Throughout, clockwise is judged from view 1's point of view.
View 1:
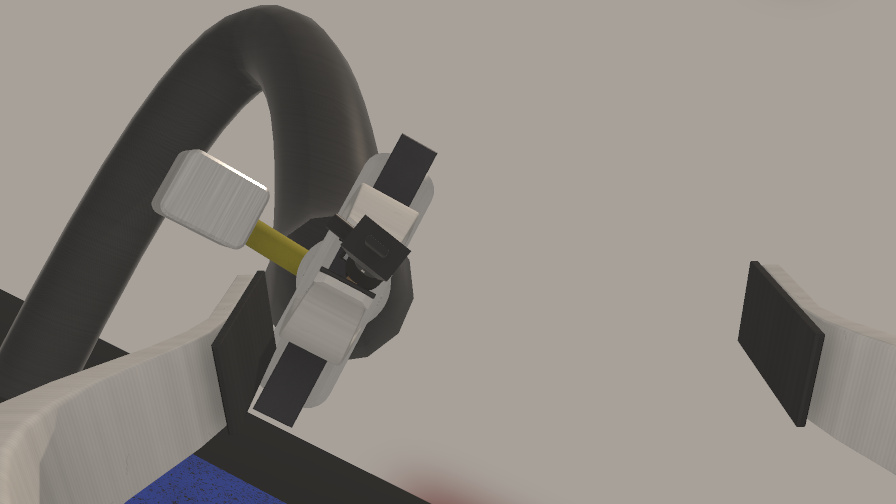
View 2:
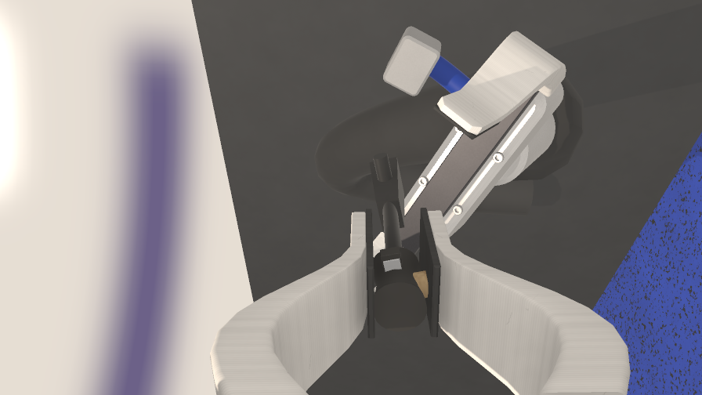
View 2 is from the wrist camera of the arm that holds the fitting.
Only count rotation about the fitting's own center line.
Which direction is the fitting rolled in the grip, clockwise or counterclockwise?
Clockwise
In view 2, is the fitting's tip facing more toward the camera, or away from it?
Away
